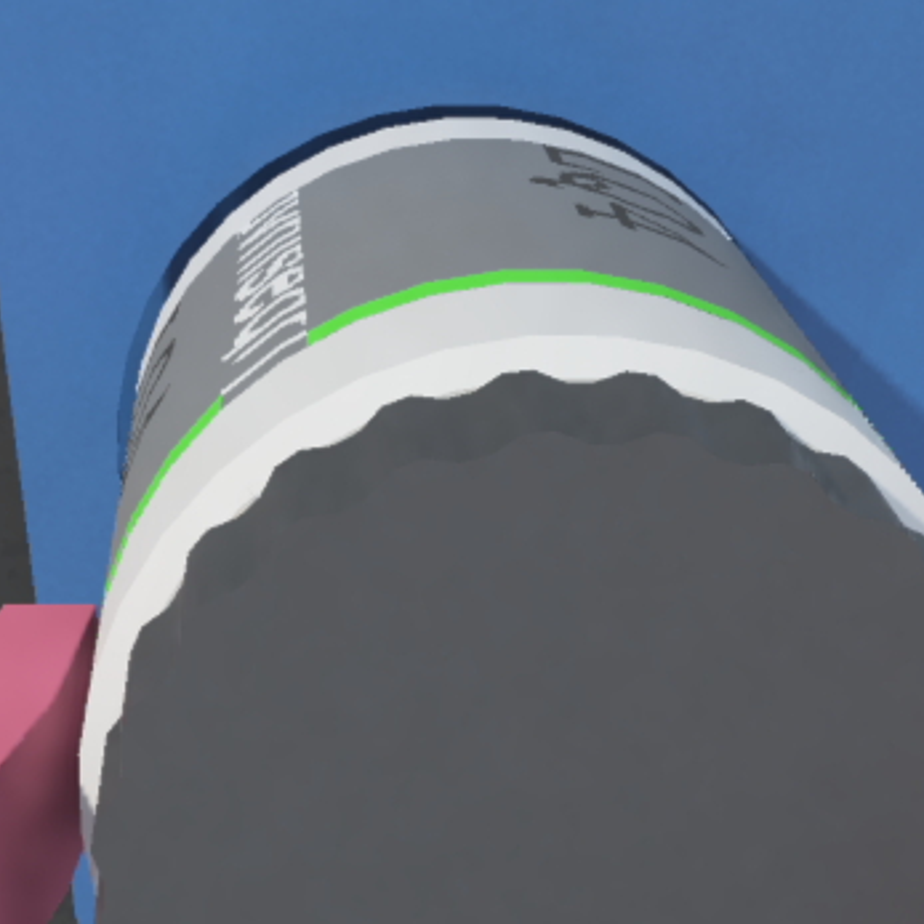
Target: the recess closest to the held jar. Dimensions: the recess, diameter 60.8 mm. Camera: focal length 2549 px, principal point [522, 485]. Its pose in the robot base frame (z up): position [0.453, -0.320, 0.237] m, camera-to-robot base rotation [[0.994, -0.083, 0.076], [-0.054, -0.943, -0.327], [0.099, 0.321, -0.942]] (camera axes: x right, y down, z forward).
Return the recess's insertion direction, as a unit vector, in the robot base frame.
[0.00, 0.00, -1.00]
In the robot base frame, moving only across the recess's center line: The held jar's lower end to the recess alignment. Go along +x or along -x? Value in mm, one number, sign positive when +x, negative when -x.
-1
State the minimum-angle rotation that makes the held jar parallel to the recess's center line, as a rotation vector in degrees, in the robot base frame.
[0, 0, 0]
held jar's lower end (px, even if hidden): [467, 442]
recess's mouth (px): [460, 442]
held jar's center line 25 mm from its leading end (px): [491, 538]
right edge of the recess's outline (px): [789, 359]
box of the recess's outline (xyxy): [117, 105, 793, 752]
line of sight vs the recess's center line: 18 degrees
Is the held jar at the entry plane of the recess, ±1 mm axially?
yes
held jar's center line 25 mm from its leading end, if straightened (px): [491, 538]
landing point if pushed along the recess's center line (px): [467, 442]
